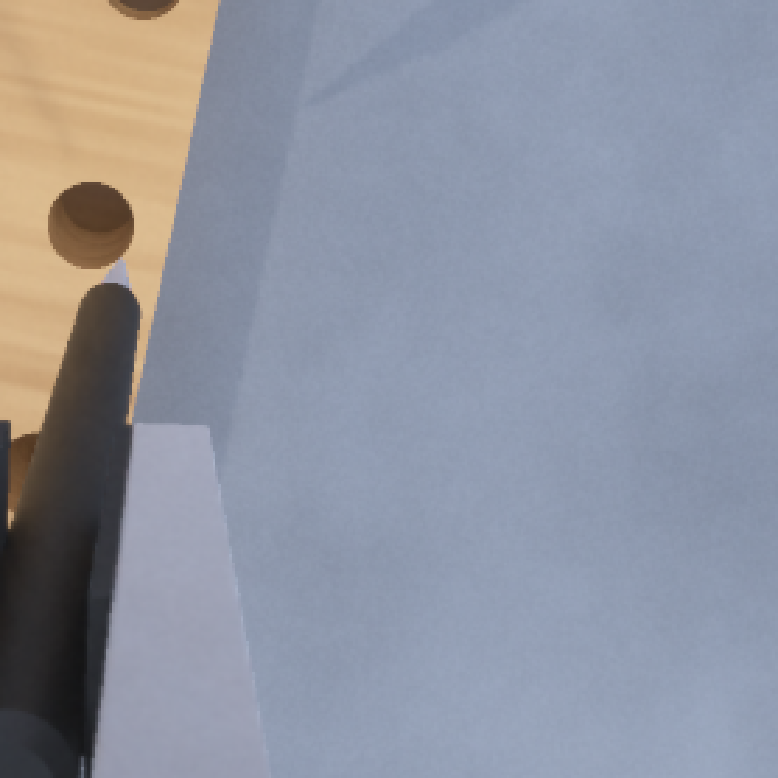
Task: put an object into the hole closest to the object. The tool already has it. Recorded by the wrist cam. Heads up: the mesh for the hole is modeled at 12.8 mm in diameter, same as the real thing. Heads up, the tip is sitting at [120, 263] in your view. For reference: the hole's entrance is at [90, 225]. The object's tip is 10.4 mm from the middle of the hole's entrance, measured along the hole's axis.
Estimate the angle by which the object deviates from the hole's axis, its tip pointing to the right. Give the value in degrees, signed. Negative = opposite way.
1
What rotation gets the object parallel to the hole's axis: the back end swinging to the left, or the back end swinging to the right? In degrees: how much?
right, 1 degree
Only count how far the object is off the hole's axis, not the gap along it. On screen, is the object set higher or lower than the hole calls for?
lower
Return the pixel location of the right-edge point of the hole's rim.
[134, 225]
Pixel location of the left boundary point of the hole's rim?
[47, 225]
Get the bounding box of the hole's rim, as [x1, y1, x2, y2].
[47, 181, 134, 269]
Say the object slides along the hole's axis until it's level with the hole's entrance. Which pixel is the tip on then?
[123, 244]
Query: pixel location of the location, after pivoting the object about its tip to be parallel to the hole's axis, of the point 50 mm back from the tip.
[98, 406]
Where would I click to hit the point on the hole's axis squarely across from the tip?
[85, 243]
